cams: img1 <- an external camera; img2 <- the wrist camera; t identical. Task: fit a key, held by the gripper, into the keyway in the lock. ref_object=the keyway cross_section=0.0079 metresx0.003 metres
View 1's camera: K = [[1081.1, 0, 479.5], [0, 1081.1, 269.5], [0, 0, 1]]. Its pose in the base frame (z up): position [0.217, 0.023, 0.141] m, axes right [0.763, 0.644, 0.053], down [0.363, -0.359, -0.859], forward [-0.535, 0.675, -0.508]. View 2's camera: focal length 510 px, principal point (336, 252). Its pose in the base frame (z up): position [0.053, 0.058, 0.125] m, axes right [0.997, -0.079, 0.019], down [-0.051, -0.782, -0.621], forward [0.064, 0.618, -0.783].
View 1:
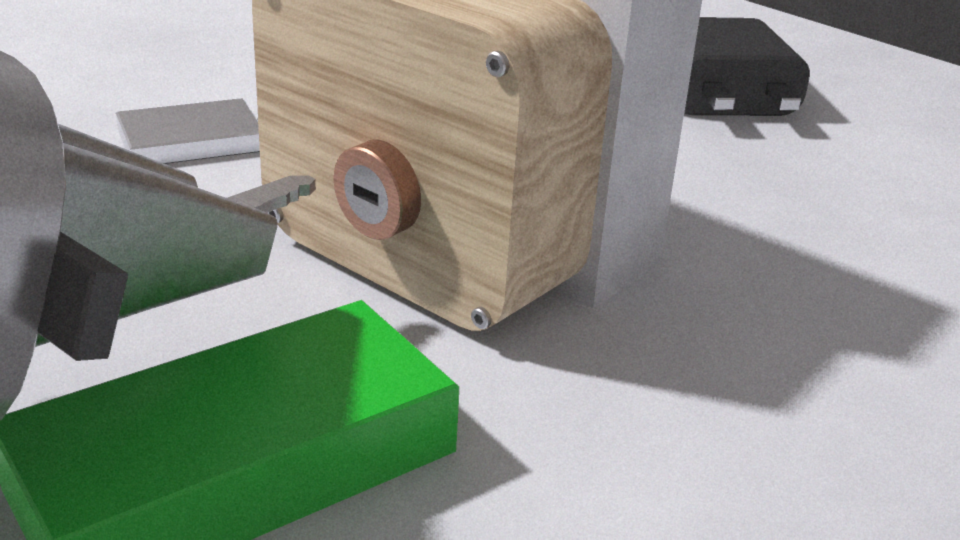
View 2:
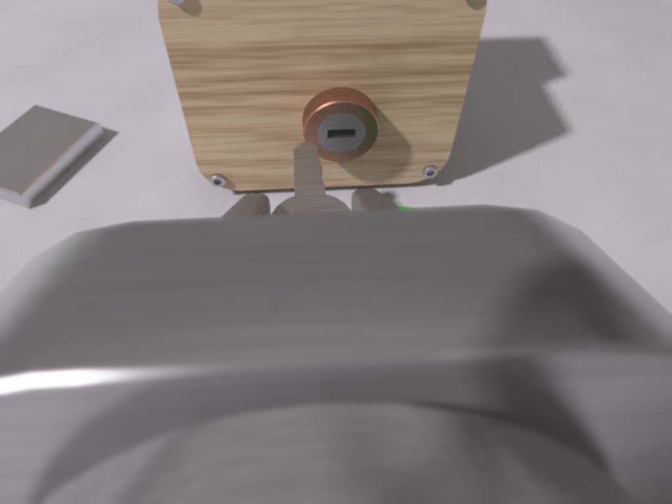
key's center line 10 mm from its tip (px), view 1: (276, 195)
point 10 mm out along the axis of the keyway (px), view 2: (344, 157)
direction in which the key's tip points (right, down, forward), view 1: [0.65, -0.33, 0.68]
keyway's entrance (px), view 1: (365, 194)
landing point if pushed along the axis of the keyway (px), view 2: (306, 129)
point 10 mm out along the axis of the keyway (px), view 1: (332, 209)
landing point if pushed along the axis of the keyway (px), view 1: (335, 173)
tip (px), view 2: (307, 145)

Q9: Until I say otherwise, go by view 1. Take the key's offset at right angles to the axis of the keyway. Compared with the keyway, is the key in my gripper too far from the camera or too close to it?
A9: It's too far from the camera.
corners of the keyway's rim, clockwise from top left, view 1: (353, 182), (378, 194), (378, 206), (353, 194)
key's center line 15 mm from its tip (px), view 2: (309, 183)
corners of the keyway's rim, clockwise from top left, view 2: (327, 129), (355, 128), (355, 137), (327, 138)
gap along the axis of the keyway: 6.9 mm
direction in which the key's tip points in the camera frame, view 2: [-0.07, -0.76, 0.64]

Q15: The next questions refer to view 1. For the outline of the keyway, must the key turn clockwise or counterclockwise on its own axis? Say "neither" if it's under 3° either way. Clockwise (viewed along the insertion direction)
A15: neither
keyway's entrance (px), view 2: (341, 133)
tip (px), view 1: (312, 182)
